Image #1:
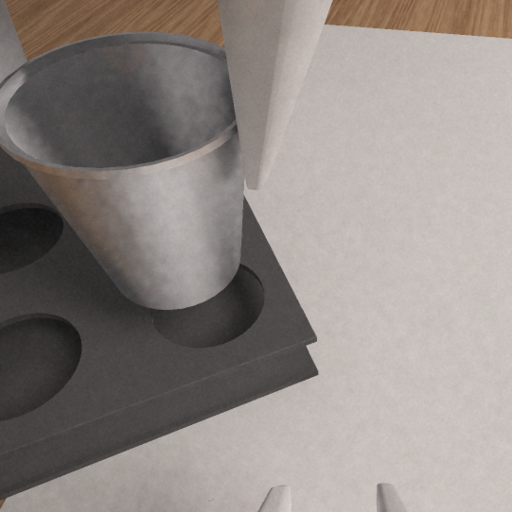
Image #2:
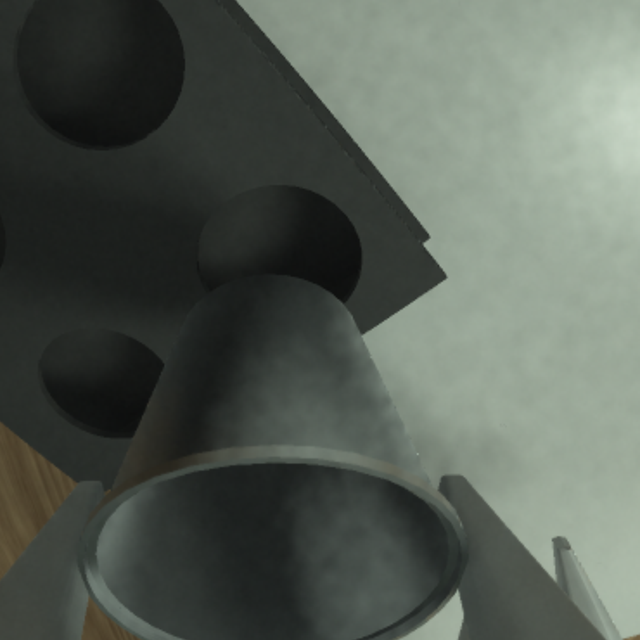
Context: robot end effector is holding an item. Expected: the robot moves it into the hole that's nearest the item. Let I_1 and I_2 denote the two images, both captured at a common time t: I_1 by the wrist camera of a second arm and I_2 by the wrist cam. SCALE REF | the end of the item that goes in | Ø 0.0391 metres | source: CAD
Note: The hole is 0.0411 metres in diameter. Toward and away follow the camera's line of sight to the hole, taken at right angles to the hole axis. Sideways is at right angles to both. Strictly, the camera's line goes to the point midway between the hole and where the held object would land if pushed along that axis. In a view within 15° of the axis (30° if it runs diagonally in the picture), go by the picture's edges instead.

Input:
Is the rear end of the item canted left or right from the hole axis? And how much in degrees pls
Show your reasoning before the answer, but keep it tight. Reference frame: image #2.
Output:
Leading end at [269, 353]
50 mm back along its center line: [272, 542]
If it were straight, that would be at [261, 540]
The difference has a component of 11.6 px right
At about 6.49 px/mm, that's 11.6 / 6.49 = 1.8 mm
Its rear end leans asin(1.8 / 50) = 2° that way, so its leading end points left
=> right, 2°

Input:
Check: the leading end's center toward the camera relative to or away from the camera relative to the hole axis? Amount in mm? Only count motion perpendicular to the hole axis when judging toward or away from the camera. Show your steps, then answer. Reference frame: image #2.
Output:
Image #2: leading end at [269, 353], hole at [279, 262]
Image #1: leading end at [177, 259], hole at [208, 300]
Let g be the gap along the axis, d the offset away from image #2's camera, and s the offset to the right in image #2
s ≈ -1.5 mm
In image #2 it looks 19.4 mm out along the axis: 0.48 g + 0.88 d + 0.01 s = 19.4
In image #1 it looks 15.1 mm out along the axis: 0.64 g - 0.6 d - 0.48 s = 15.1
Solving: g = 28.6 mm, d = 6.5 mm
=> away, 6.5 mm

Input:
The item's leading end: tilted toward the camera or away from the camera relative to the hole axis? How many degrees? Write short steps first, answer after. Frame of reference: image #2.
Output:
Leading end at [269, 353]
50 mm back along its center line: [272, 542]
If it were straight, that would be at [261, 540]
The difference has a component of 2.1 px away from the camera
At about 3.78 px/mm, that's 2.1 / 3.78 = 0.6 mm
Its rear end leans asin(0.6 / 50) = 1° that way, so its leading end points toward the camera
=> toward, 1°
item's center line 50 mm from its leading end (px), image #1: [136, 122]
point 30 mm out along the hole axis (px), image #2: [277, 331]
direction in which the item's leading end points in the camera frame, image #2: [-0.02, -0.43, 0.90]
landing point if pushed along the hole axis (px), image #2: [272, 285]
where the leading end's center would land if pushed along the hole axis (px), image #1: [195, 313]

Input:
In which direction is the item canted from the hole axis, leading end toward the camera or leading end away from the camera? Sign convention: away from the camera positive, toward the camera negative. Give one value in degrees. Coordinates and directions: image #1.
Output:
2

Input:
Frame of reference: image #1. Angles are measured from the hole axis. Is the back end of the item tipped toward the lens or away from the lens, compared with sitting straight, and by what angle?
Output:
Toward the lens, 2°
